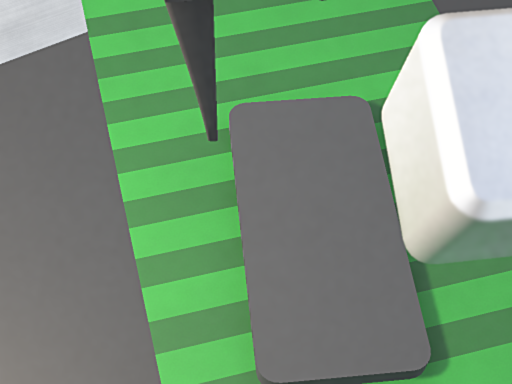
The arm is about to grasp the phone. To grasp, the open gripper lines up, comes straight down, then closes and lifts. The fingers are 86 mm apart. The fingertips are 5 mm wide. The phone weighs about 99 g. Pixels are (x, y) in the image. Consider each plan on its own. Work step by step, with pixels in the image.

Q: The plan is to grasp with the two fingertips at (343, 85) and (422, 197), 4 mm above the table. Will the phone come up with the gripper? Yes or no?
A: Way in: clear.
The fingers overlap it by 6 mm from their tips.
They only catch its edge, so the first finger pushes it aside.
Answer: No

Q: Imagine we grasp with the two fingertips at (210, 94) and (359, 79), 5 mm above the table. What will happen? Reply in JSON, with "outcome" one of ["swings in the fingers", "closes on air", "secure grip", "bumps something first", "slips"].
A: Way in: clear.
Between the pads: nothing. They close 11 mm to the side of it.
Answer: {"outcome": "closes on air"}

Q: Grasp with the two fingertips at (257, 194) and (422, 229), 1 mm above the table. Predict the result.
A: Way in: a finger hits the phone at (252, 187).
Answer: A finger hits the phone on the way in.

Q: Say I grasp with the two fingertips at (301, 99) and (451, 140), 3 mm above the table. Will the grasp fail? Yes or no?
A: Way in: clear.
The fingers overlap it by 7 mm from their tips.
They only catch its edge, so the first finger pushes it aside.
Answer: Yes

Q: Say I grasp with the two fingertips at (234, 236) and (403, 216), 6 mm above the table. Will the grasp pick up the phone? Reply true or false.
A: Way in: clear.
The fingers overlap it by 4 mm from their tips.
Width at the pads: 77 mm
Once gripped, the pads press on it head-on.
Weight: about 99 g
Center of mass: (319, 226), 4 mm horizontally from the middle of where it's gripped
The pads can hold that.
Answer: true
